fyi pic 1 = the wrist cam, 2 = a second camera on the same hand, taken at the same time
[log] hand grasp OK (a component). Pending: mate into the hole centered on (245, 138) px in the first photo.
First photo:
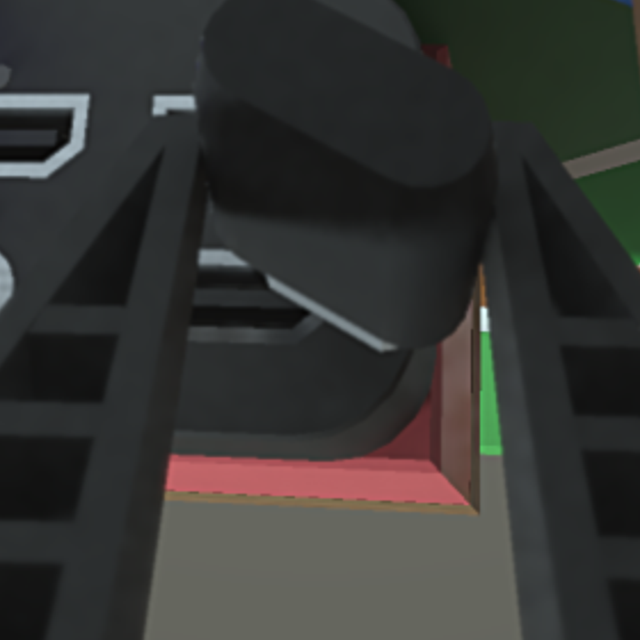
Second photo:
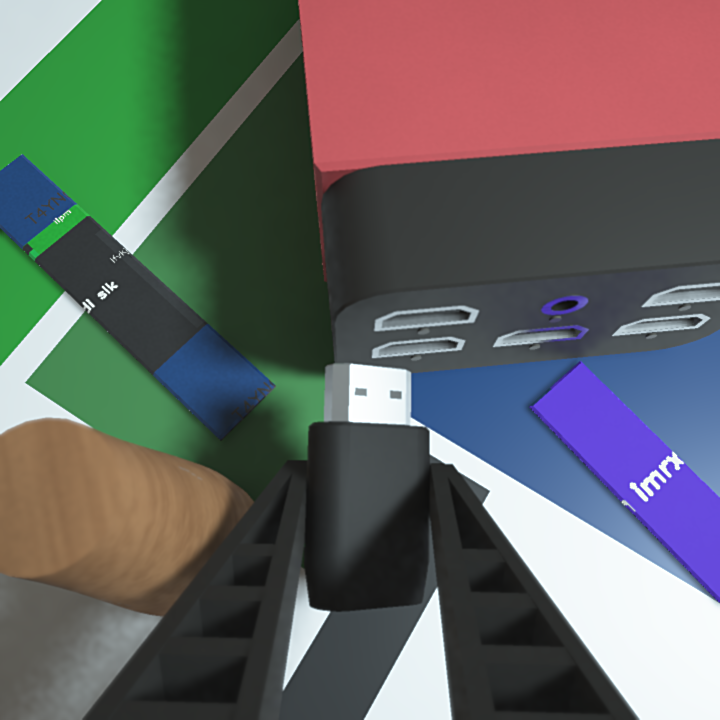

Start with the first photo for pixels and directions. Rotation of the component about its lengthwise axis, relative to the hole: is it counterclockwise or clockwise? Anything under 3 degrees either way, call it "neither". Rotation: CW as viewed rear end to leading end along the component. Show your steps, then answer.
Across its leading end, its midline runs from (262, 251) to (419, 340)
Matched to the hole, that would run from (249, 289) to (430, 300)
So it's rolled about 27° clockwise
=> Clockwise
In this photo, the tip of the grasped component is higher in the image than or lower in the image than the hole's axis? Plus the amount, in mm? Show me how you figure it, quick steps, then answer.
Leading end at (339, 294), hole at (245, 138)
Gap along the axis ≈ 8.0 mm
Pushed straight in, it lands at (351, 311)
Its miss has a component of 176.9 px down in the image
Scale that way ≈ 11.83 px/mm
Offset = 176.9 / 11.83 = 15.0 mm
=> Lower, 15.0 mm
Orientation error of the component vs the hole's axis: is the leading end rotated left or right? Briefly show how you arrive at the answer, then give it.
Leading end at (339, 294)
30 mm back along its center line: (342, 123)
If it were straight, that would be at (277, 207)
The difference has a component of 63.7 px right
At about 16.45 px/mm, that's 63.7 / 16.45 = 3.9 mm
Its rear end leans asin(3.9 / 30) = 7° that way, so its leading end points left
=> Left
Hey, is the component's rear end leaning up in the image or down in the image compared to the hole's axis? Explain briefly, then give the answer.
Leading end at (339, 294)
30 mm back along its center line: (342, 123)
If it were straight, that would be at (277, 207)
The difference has a component of 84.5 px up in the image
At about 16.35 px/mm, that's 84.5 / 16.35 = 5.2 mm
Its rear end leans asin(5.2 / 30) = 10° that way, so its leading end points down in the image
=> Up
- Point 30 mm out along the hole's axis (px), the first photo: (167, 21)
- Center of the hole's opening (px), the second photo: (418, 346)
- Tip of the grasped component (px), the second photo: (371, 367)
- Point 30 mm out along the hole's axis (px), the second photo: (442, 513)
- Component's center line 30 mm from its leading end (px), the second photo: (368, 565)
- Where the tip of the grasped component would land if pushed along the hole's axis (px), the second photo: (366, 320)
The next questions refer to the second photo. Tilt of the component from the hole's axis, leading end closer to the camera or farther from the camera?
Closer
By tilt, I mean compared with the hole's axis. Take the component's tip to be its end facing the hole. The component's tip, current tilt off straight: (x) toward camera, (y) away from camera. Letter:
x
